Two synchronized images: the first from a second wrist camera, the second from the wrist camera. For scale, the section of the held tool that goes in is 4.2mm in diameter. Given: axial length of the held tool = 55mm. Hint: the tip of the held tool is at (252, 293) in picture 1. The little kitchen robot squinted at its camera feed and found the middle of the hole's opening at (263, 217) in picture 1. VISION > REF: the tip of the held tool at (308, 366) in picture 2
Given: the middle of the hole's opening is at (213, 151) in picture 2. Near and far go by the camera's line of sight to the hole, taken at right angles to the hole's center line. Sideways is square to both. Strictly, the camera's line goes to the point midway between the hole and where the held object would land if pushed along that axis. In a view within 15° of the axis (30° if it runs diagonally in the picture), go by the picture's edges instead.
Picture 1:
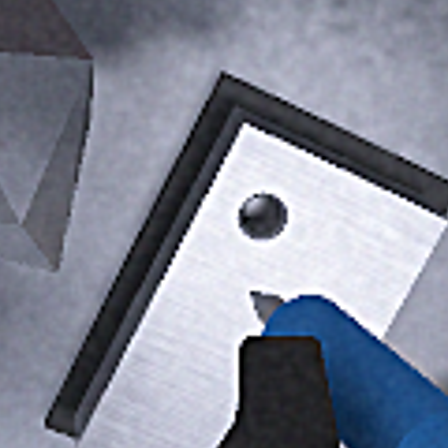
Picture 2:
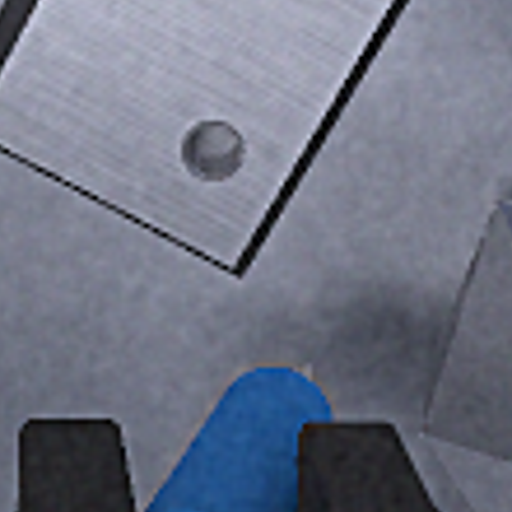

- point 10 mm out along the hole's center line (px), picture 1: (272, 236)
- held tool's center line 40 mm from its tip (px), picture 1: (387, 413)
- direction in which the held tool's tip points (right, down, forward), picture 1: [-0.37, -0.41, 0.84]
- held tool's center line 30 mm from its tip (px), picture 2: (247, 471)
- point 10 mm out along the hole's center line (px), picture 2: (214, 170)
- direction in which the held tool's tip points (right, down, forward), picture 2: [0.34, -0.40, 0.85]
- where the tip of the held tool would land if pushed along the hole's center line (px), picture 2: (286, 216)
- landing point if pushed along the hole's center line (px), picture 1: (203, 170)
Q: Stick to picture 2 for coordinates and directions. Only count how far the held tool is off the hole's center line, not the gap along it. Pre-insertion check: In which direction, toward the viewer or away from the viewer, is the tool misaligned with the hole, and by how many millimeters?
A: Away from the viewer, 10.2 mm
